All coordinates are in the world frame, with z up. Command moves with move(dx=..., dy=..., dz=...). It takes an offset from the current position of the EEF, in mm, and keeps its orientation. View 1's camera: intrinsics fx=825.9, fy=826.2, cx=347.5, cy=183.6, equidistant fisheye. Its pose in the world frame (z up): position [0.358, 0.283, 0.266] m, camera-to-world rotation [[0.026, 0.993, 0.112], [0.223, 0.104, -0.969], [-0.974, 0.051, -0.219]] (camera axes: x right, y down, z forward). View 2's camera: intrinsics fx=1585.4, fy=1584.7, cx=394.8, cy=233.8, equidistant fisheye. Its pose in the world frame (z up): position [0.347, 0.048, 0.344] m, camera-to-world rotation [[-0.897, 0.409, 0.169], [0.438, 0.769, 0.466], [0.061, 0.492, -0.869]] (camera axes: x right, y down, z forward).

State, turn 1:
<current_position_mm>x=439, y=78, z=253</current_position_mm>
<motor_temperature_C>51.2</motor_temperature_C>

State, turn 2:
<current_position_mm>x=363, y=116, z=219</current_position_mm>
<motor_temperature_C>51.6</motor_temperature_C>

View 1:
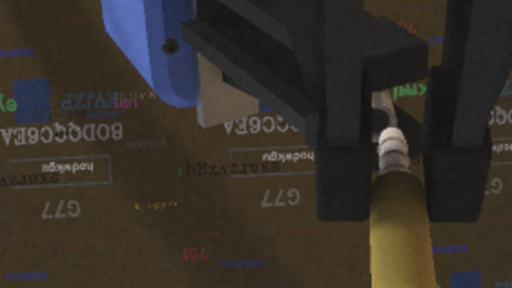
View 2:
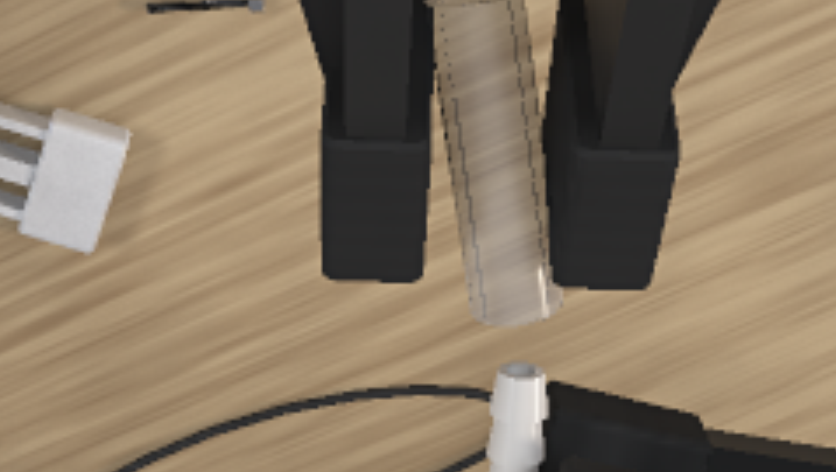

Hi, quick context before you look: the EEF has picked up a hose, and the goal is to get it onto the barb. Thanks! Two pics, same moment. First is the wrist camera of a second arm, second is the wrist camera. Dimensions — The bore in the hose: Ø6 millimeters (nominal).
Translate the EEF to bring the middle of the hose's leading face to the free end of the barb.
move(dx=3, dy=7, dz=-1)

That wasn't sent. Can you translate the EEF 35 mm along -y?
move(dx=0, dy=-35, dz=0)
